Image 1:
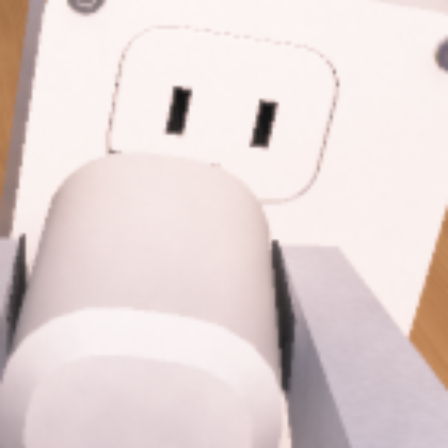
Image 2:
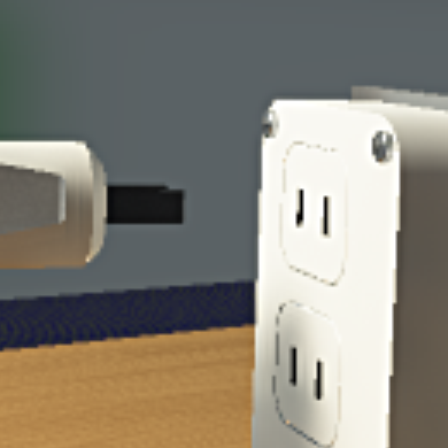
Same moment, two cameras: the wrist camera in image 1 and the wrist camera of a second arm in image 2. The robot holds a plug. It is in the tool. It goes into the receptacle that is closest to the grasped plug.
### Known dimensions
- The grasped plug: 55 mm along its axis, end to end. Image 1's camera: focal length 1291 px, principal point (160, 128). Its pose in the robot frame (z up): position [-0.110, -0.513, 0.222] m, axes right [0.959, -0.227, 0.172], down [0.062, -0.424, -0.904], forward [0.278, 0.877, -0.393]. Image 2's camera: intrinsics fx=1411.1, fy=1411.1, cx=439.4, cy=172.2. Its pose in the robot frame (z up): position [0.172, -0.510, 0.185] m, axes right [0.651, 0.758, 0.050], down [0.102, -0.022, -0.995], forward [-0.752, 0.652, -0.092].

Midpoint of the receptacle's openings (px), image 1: (221, 117)
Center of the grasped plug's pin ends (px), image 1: (162, 178)
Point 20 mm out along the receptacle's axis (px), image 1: (231, 177)
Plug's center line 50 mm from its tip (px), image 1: (140, 410)
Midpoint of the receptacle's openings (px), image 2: (312, 212)
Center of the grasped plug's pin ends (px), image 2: (175, 204)
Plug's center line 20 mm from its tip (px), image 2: (69, 204)
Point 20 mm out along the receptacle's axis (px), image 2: (214, 213)
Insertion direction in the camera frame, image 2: [0.88, 0.00, 0.48]
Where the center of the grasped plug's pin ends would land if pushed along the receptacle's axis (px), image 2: (294, 202)
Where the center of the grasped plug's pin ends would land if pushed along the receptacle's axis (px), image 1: (158, 103)

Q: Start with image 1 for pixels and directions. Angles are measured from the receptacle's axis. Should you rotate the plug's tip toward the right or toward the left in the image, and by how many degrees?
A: Toward the left, 3°

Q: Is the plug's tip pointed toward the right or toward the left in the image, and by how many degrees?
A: Toward the right, 3°

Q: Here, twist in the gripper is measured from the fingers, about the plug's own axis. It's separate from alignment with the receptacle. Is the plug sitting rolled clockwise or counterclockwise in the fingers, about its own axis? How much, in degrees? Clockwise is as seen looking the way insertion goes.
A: Clockwise, 5 degrees

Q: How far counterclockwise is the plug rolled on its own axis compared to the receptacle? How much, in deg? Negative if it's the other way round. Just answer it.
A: 2

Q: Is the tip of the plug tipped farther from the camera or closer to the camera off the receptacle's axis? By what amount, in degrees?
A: Farther, 1 degree

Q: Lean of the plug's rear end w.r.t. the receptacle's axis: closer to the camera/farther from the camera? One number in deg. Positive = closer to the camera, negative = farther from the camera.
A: 1

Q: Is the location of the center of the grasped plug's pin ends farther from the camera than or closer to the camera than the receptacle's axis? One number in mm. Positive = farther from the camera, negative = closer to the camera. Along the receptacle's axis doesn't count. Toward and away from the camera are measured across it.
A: -3

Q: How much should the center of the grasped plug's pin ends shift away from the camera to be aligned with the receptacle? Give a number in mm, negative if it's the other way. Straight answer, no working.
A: 3
